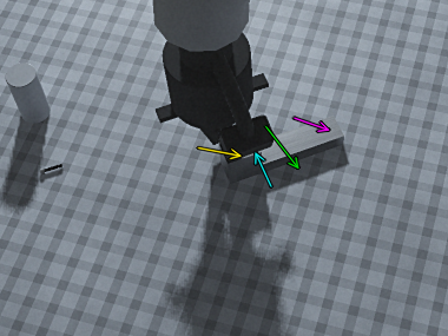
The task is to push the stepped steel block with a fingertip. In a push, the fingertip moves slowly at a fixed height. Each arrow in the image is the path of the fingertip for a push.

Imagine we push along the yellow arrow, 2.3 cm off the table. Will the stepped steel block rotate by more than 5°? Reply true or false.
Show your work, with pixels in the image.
The push goes from (198, 147) to (240, 155).
In the image, it goes mostly right.
The center of mass is at (270, 150). Projected to the push's height, it's at (269, 144).
The push's line passes below the center of mass.
Pushing right, below the center of mass, turns it counterclockwise.
Answer: true
